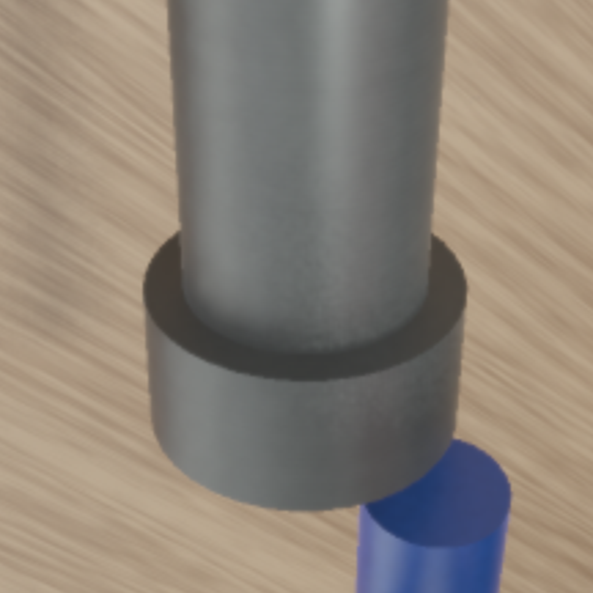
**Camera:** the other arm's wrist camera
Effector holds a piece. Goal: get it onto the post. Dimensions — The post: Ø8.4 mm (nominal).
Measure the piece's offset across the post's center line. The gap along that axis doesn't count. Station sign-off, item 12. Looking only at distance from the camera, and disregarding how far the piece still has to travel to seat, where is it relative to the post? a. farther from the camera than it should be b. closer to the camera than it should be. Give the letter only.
a

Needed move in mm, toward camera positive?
3.8 mm

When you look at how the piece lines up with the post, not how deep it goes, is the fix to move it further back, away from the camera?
No

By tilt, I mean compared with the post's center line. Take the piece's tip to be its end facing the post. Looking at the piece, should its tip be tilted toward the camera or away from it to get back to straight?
away

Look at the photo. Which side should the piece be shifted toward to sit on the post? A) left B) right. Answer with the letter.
B

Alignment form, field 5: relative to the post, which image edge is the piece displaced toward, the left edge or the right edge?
Left edge
